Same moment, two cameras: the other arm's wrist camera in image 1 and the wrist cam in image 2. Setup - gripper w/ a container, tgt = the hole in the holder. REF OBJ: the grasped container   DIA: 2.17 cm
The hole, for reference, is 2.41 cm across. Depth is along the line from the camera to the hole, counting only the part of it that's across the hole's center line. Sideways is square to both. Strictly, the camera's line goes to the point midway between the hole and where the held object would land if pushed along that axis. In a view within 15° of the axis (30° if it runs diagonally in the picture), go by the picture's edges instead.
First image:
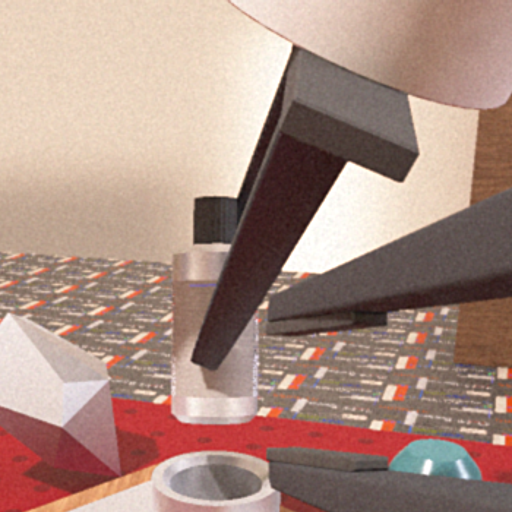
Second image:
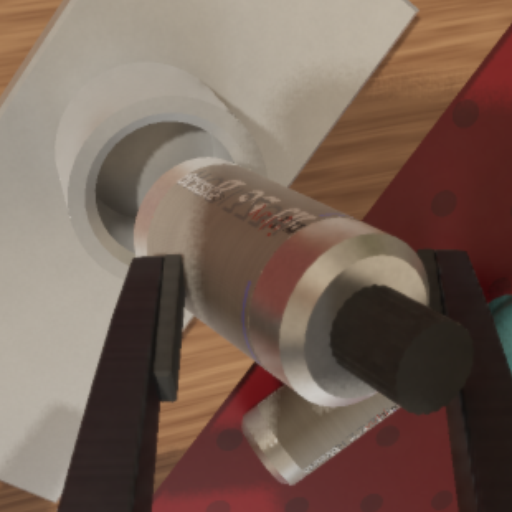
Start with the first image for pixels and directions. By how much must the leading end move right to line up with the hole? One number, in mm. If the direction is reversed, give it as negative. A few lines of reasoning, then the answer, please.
Leading end at (214, 420), hole at (215, 476)
Gap along the axis ≈ 15.1 mm
Pushed straight in, it lands at (214, 474)
Its miss has a component of 1.5 px left
Scale that way ≈ 3.87 px/mm
Offset = 1.5 / 3.87 = 0.4 mm
Answer: 0.4
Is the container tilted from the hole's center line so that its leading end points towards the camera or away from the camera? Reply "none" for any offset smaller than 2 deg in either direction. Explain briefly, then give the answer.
If it were straight, the container would be seen about 69° from end-on
It's seen about 84° from end-on
Its rear end leans 84 - 69 = 15° away from the camera, so its leading end points towards the camera
Answer: Towards
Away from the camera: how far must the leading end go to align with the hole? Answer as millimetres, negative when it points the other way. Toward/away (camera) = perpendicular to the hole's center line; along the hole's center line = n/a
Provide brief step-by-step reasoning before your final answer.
The first image: leading end at (214, 420), hole at (215, 476)
The second image: leading end at (195, 225), hole at (170, 196)
Let g be the gap along the axis, d the offset away from the first image's camera, and s the offset to the right in the first image
s ≈ -0.4 mm
In the first image it looks 14.1 mm out along the axis: 0.91 g + 0.42 d = 14.1
In the second image it looks 1.0 mm across the axis (right is positive): 0.96 d - 0.28 s = 1.0
Solving: g = 15.1 mm, d = 0.9 mm
Answer: -0.9
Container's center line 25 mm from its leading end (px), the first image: (214, 321)
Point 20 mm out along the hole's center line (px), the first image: (216, 403)
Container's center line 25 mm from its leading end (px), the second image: (283, 277)
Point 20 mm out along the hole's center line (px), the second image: (195, 241)
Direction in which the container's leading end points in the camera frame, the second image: [-0.54, -0.34, 0.77]
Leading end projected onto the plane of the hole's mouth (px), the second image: (176, 192)
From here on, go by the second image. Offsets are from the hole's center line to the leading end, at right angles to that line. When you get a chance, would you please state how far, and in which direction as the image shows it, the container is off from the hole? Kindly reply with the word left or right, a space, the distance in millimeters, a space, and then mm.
right 1.0 mm
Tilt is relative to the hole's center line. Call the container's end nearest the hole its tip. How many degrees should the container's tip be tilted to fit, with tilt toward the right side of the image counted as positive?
15°
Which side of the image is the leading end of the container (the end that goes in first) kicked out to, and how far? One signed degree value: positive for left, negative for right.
15°
